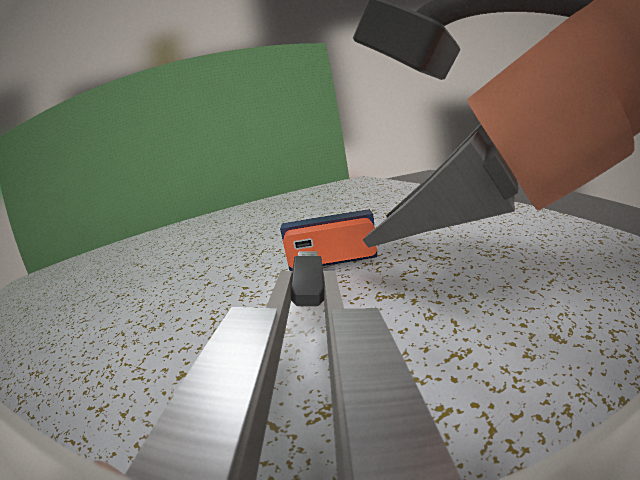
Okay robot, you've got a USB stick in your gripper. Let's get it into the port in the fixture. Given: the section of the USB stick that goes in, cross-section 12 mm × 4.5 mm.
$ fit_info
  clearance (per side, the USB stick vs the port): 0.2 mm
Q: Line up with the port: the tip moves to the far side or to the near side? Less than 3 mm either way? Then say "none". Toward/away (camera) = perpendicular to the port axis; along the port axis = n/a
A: far side
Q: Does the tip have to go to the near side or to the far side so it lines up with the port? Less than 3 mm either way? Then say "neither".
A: far side
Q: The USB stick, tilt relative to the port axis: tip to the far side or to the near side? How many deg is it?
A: 0°
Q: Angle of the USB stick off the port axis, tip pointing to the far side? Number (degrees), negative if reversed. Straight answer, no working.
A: 0
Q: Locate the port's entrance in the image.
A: [303, 244]
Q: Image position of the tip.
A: [308, 254]
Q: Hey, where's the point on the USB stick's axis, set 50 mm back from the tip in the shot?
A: [307, 296]
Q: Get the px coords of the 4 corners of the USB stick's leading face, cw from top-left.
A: [298, 251], [317, 251], [317, 257], [298, 257]
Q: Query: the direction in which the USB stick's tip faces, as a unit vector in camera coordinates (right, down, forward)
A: [-0.01, -0.34, 0.94]
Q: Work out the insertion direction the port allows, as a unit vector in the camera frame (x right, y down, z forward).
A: [0.00, -0.34, 0.94]
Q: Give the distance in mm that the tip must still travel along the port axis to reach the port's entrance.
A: 34.9 mm
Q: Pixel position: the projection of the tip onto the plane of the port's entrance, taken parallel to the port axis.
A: [308, 236]
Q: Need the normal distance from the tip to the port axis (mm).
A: 7.5 mm
